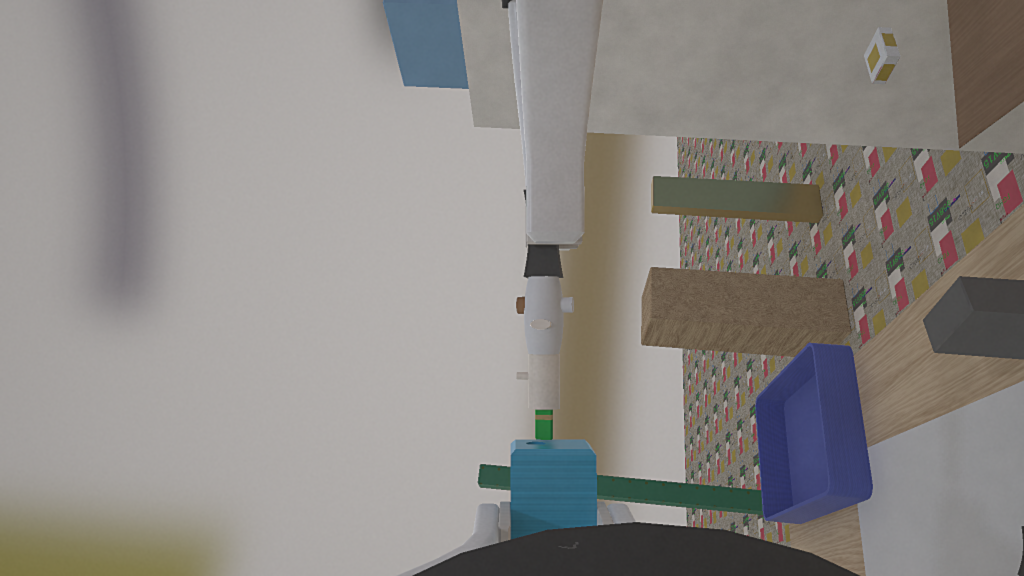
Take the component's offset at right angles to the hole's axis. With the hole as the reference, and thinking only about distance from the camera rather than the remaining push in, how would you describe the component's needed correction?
Closer to the camera
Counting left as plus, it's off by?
-2 mm
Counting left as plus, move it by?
2 mm
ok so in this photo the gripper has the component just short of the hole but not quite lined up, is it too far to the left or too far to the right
too far to the right
